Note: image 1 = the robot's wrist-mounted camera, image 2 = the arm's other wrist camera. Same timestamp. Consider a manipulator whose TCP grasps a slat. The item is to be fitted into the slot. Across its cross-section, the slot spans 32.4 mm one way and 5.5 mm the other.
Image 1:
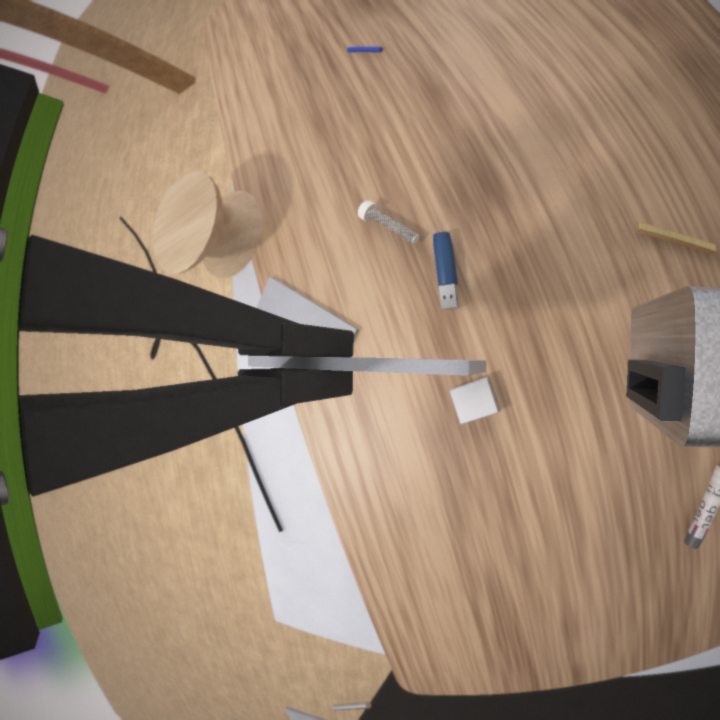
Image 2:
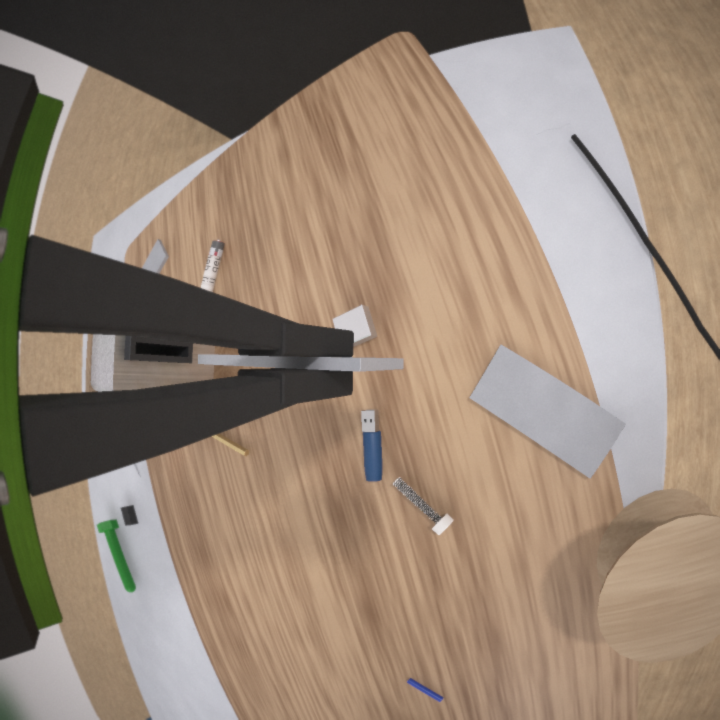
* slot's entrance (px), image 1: (641, 384)
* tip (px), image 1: (479, 366)
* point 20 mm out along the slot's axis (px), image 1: (572, 383)
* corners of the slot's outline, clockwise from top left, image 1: (629, 370), (658, 380), (656, 404), (628, 388)
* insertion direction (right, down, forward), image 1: [0.89, 0.02, -0.45]
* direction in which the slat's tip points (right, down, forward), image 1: [0.89, 0.02, -0.45]
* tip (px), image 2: (226, 359)
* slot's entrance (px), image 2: (163, 350)
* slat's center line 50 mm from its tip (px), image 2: (323, 362)
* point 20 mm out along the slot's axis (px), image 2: (184, 350)
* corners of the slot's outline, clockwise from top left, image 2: (135, 342), (188, 346), (188, 357), (135, 353)
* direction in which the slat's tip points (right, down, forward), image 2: [-0.87, -0.02, 0.49]
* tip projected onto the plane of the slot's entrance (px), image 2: (167, 357)
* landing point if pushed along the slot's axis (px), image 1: (639, 371)
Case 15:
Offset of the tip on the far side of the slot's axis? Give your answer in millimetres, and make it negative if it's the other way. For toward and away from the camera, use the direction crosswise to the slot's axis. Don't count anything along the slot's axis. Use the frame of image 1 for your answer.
2.9
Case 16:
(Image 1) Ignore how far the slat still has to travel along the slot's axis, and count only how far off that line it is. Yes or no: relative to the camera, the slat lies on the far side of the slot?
Yes
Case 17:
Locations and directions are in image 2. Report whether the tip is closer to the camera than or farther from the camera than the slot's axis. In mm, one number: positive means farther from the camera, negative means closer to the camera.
3.1
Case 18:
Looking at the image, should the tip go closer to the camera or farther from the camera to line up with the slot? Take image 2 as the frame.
closer
